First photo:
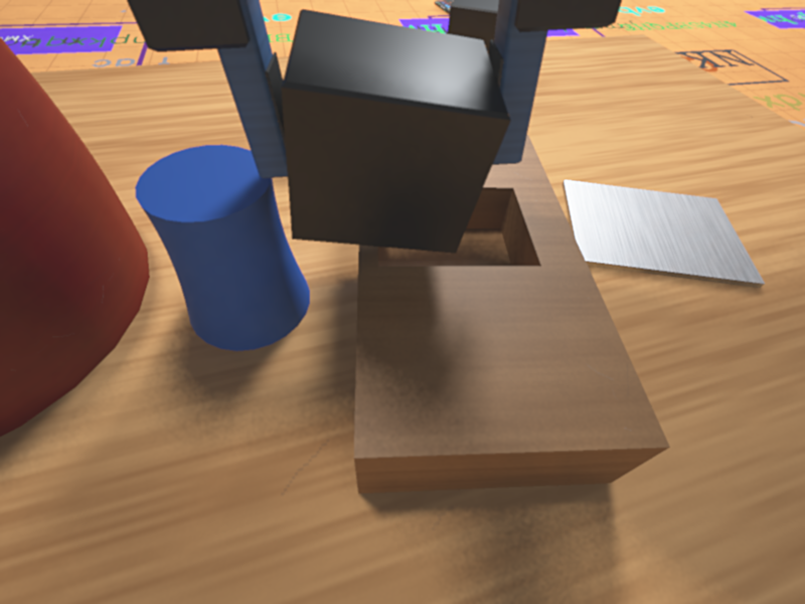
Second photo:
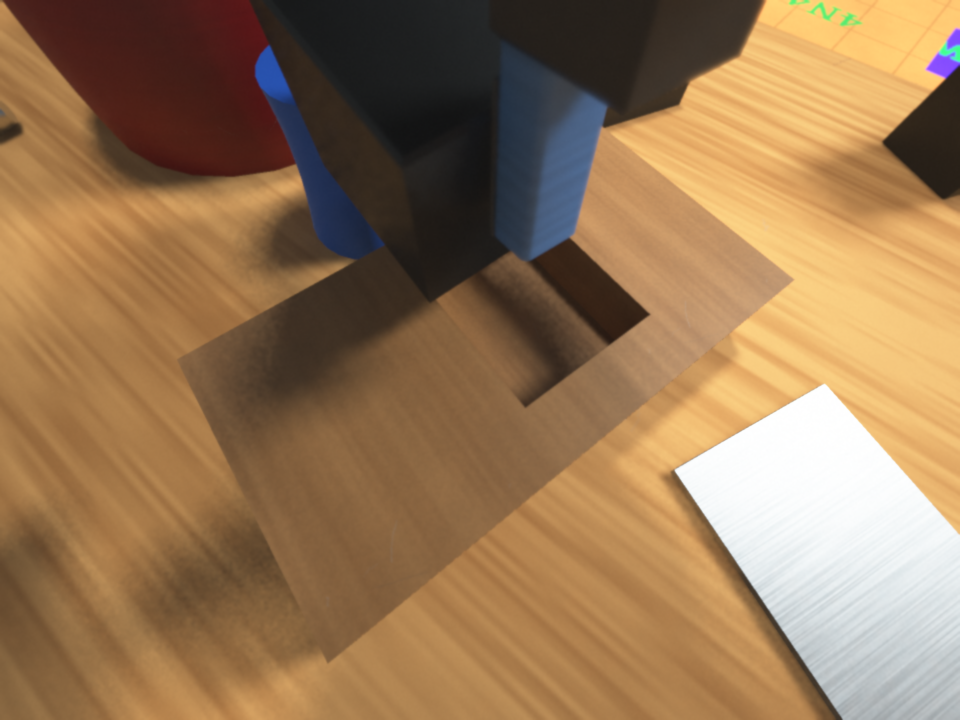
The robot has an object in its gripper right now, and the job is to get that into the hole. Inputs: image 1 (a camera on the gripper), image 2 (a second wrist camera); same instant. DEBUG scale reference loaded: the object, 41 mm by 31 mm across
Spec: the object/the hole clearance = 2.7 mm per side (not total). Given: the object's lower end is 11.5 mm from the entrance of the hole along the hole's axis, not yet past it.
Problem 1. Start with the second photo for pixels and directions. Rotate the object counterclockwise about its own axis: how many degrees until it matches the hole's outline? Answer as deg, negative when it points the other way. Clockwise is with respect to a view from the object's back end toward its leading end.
0

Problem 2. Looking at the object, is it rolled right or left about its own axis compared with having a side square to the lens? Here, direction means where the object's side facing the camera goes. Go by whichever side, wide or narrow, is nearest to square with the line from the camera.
Right

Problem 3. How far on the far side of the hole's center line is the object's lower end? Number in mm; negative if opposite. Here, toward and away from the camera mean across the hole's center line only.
14.8

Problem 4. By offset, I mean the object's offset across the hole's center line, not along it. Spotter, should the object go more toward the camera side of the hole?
Yes

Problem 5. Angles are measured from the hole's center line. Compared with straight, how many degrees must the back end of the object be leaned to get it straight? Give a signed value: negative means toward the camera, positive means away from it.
+7°

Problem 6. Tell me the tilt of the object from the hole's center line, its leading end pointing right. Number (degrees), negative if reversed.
-1

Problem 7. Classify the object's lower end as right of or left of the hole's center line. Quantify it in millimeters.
19.9 mm left

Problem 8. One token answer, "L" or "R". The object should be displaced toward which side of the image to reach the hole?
R
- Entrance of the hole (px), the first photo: (452,222)
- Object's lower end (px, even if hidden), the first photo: (375,206)
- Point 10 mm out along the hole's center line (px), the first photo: (458,196)
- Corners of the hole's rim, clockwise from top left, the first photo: (376,185), (513,187), (541,266), (378,266)
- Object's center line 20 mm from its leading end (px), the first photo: (385,140)
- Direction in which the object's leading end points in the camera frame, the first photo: [-0.17, 0.57, 0.80]
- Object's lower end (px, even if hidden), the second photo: (435,197)
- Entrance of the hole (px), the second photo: (522,285)
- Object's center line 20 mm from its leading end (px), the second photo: (426,121)
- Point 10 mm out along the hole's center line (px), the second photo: (527,257)
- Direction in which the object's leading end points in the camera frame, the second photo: [-0.04, 0.29, 0.96]
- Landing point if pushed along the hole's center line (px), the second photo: (439,233)
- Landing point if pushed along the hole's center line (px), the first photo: (375,237)
